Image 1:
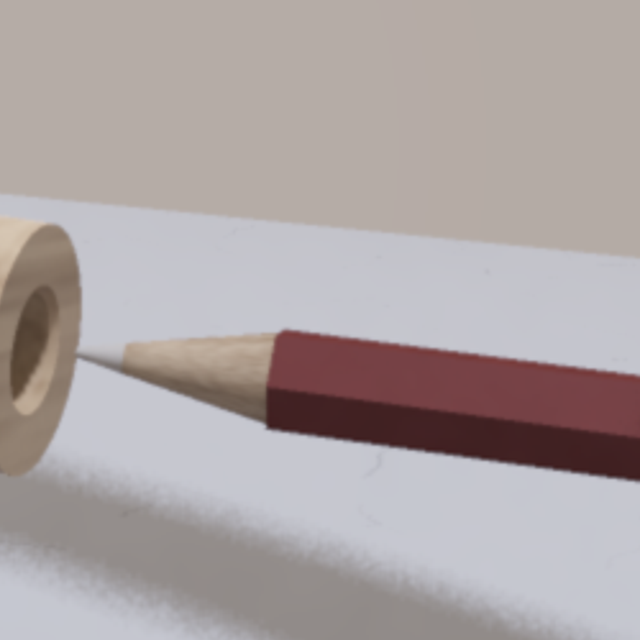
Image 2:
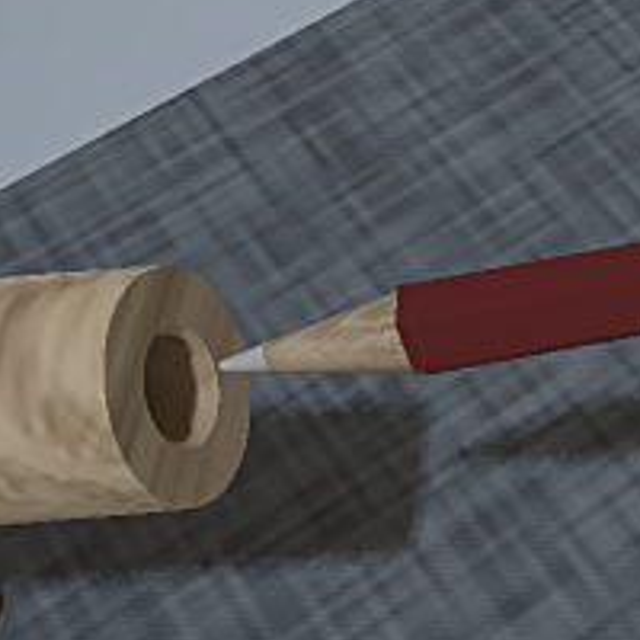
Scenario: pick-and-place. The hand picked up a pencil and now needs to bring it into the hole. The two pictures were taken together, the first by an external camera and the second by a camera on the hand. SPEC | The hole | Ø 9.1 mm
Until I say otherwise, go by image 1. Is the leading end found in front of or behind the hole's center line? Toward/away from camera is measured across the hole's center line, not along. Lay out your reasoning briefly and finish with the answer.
Image 1: leading end at (77, 352), hole at (35, 349)
Image 2: leading end at (221, 366), hole at (182, 387)
Let g be the gap along the axis, d the offset away from image 1's camera, and s the offset downward in image 1
s ≈ -0.4 mm
In image 1 it looks 3.3 mm out along the axis: 0.94 g + 0.35 d = 3.3
In image 2 it looks -1.5 mm across the axis (down is positive): -0.72 d + 0.69 s = -1.5
Solving: g = 2.9 mm, d = 1.7 mm
So: behind

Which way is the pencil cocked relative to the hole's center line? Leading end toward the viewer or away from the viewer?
toward

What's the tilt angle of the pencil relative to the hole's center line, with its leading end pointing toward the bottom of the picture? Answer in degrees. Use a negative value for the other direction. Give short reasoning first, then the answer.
Leading end at (77, 352)
30 mm back along its center line: (459, 403)
If it were straight, that would be at (451, 413)
The difference has a component of 11.3 px toward the top of the picture
At about 13.28 px/mm, that's 11.3 / 13.28 = 0.9 mm
Its tail end leans asin(0.9 / 30) = 2° that way, so its leading end points toward the bottom of the picture
So: 2
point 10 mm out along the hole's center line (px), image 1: (154, 369)
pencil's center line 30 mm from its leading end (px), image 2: (584, 299)
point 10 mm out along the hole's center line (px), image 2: (304, 377)
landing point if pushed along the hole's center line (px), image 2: (187, 369)
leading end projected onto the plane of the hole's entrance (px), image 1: (43, 346)
